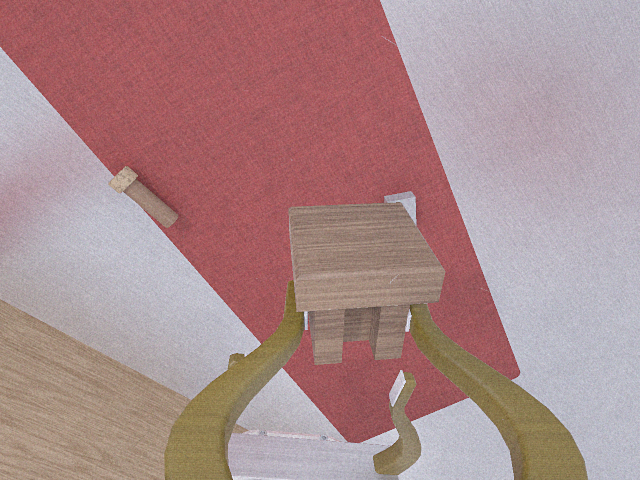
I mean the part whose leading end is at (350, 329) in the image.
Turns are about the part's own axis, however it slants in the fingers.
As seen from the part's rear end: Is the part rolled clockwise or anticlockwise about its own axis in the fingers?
anticlockwise
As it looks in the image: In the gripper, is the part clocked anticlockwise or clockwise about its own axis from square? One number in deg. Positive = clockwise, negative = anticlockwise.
-7
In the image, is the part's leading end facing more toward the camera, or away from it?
away
